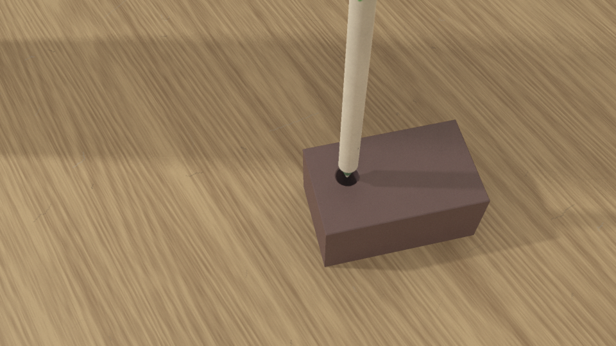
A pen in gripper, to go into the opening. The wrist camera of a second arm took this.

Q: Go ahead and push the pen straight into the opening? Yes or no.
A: No. Move the pen 1.0 mm away from the viewer. Then guide it straight in.
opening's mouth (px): (347,175)
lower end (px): (347,176)
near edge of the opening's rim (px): (346,185)
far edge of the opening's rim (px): (348,165)
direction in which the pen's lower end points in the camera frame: [0.01, 0.52, 0.86]
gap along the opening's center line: 1.0 mm
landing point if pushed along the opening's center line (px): (347,177)
